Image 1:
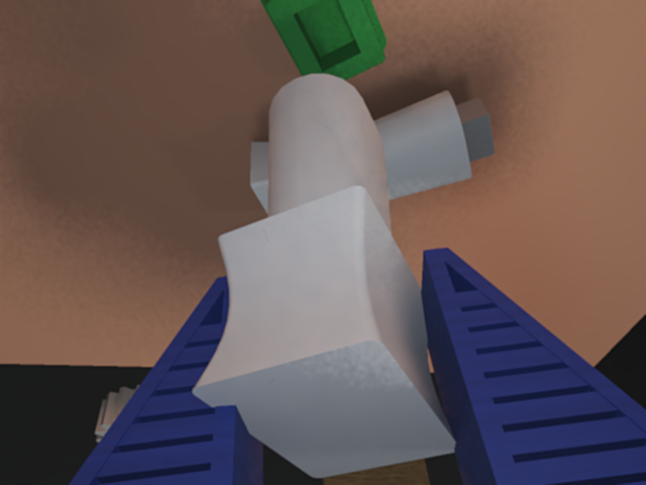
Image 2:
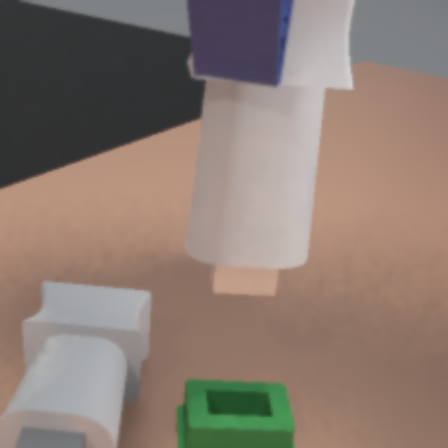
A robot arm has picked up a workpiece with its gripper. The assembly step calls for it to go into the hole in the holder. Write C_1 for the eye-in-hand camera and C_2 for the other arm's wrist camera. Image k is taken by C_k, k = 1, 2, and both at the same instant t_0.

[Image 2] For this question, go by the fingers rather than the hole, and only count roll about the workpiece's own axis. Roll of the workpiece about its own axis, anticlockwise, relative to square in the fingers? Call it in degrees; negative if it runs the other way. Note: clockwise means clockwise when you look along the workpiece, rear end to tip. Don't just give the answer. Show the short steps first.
Across its tip, its midline runs from x=213, y=285 to x=270, y=288
Square in the fingers, that would run from x=214, y=282 to x=270, y=292
So it's rolled about 20° anticlockwise
So: 20
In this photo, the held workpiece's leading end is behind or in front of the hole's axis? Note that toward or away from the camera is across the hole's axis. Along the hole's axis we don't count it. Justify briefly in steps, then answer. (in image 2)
Image 2: tip at x=242, y=287, hole at x=238, y=403
Image 1: tip at x=327, y=113, hole at x=328, y=34
Let g be the gap along the axis, d the offset away from image 2's camera, and s the offset to the right in image 2
s ≈ -3.2 mm
In image 2 it looks 29.4 mm out along the axis: 0.83 g + 0.56 d + 0.01 s = 29.4
In image 1 it looks -4.0 mm across the axis (right is positive): -1.0 d - 0.08 s = -4.0
Solving: g = 32.6 mm, d = 4.3 mm
So: behind
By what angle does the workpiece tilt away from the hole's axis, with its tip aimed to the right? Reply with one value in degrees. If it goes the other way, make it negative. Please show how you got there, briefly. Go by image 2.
Tip at x=242, y=287
30 mm back along its center line: x=256, y=165
If it were straight, that would be at x=257, y=167
The difference has a component of 1.5 px to the left
At about 4.3 px/mm, that's 1.5 / 4.3 = 0.3 mm
Its rear end leans asin(0.3 / 30) = 1° that way, so its tip points to the right
So: 1
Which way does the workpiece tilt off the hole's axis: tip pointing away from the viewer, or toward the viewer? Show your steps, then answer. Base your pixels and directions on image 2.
If it were straight, the workpiece would be seen about 64° from end-on
It's seen about 69° from end-on
Its rear end leans 69 - 64 = 5° away from the viewer, so its tip points toward the viewer
So: toward
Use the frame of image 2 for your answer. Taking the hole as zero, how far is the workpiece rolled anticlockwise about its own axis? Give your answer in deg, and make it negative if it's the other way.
0
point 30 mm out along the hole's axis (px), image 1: x=340, y=89
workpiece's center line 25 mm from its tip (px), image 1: x=330, y=183
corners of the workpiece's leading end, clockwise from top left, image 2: x=212, y=278, x=268, y=281, x=273, y=295, x=214, y=292
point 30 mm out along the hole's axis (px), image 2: x=252, y=305
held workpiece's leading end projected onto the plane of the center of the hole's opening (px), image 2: x=228, y=393
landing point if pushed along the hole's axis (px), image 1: x=316, y=50
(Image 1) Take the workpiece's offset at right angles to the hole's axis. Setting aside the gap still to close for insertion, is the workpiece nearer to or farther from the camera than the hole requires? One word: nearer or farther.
farther
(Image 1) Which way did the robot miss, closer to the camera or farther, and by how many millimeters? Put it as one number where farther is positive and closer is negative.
+3.7 mm
